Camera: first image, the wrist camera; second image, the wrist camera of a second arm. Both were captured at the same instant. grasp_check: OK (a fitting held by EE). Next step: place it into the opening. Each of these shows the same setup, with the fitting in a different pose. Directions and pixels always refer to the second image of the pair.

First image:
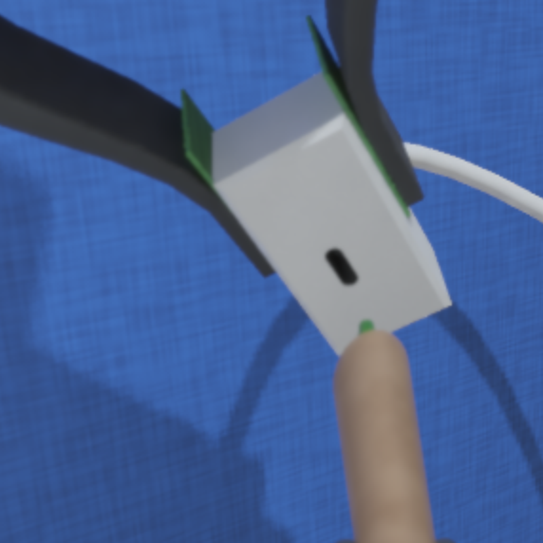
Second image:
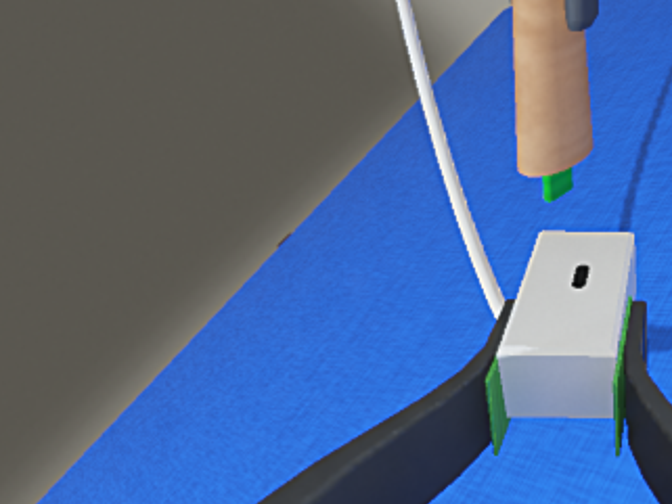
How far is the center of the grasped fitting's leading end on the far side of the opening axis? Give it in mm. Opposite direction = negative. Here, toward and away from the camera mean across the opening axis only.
-3
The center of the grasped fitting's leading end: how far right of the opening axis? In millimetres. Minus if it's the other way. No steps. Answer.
-3
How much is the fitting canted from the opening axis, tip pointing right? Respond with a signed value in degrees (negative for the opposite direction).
-2
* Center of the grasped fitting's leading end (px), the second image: (558, 193)

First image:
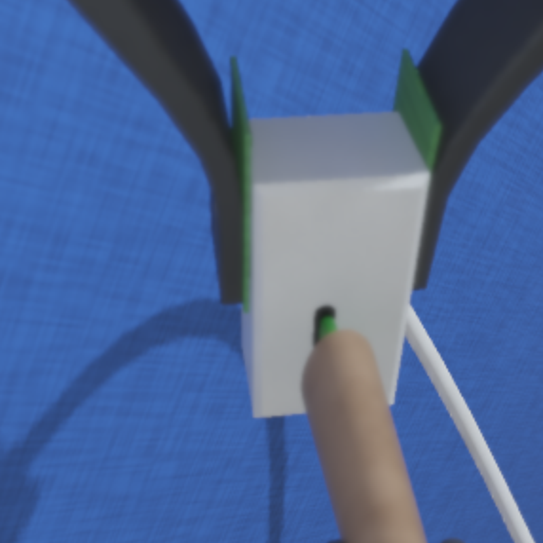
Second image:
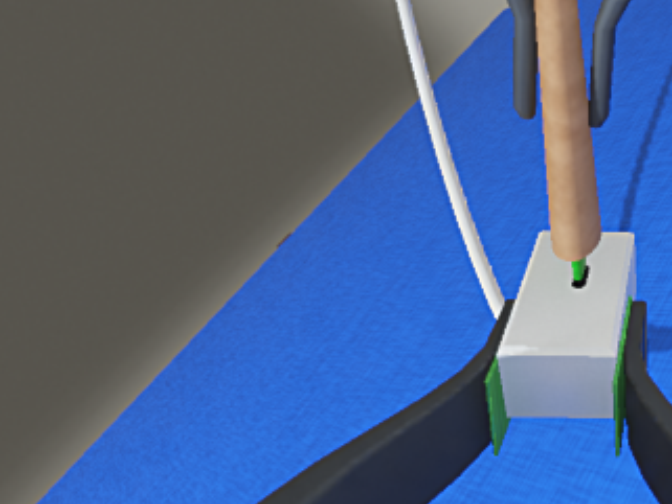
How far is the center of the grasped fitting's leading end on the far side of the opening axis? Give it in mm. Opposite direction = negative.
0
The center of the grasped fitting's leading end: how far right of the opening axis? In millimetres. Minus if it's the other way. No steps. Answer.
0
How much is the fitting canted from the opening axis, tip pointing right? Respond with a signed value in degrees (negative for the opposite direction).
0
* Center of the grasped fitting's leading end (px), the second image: (579, 269)

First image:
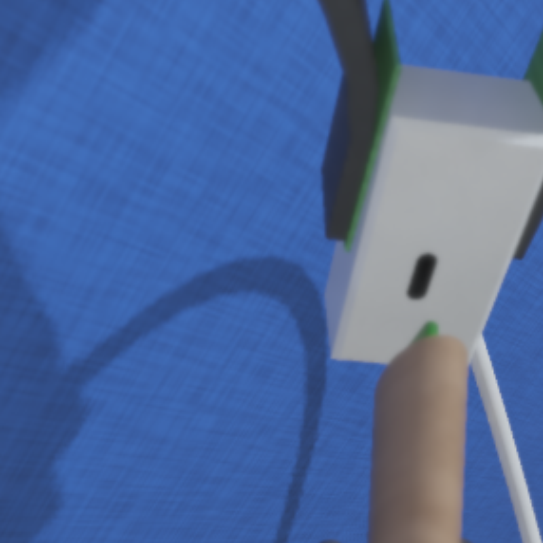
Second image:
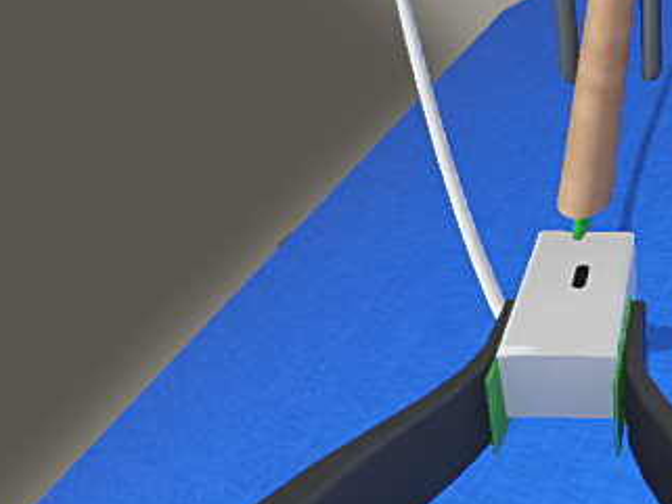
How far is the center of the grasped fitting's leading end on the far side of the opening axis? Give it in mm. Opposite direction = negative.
+4
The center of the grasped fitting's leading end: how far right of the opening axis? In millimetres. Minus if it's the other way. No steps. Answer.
+1
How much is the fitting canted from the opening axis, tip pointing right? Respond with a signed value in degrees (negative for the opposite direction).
-10
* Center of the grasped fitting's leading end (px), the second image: (581, 232)
